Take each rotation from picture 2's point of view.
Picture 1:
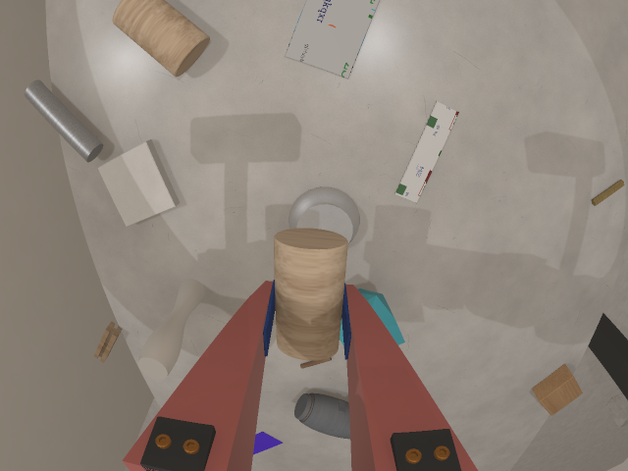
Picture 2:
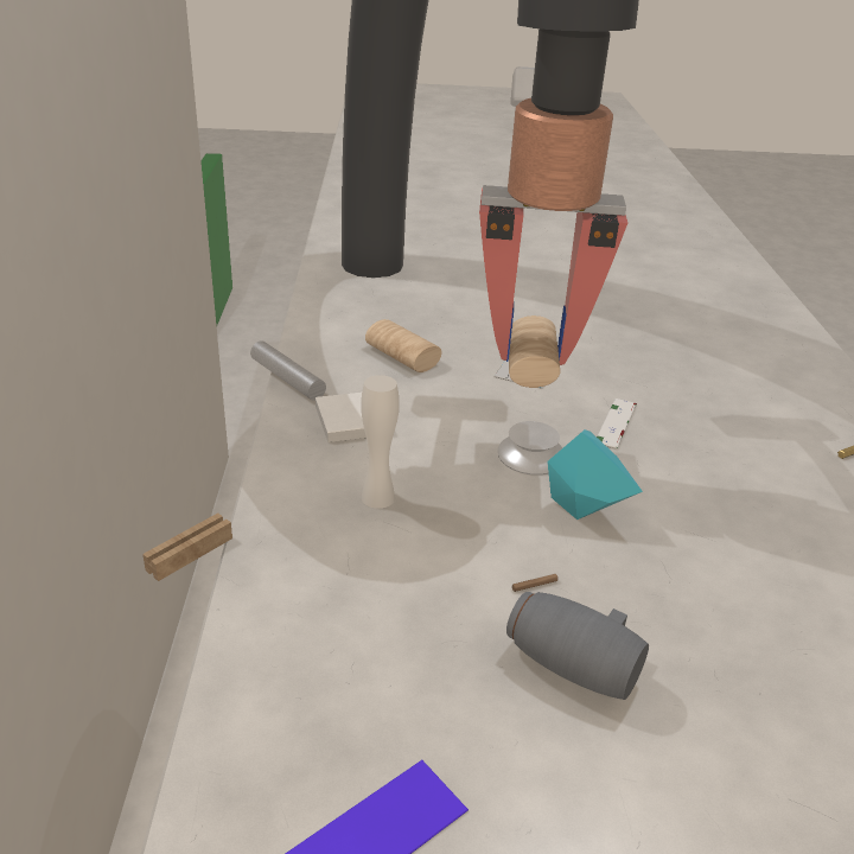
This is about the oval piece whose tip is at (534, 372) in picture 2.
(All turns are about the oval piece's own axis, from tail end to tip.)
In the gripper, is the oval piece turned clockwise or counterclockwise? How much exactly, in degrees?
9° counterclockwise

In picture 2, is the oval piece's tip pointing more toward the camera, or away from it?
Toward
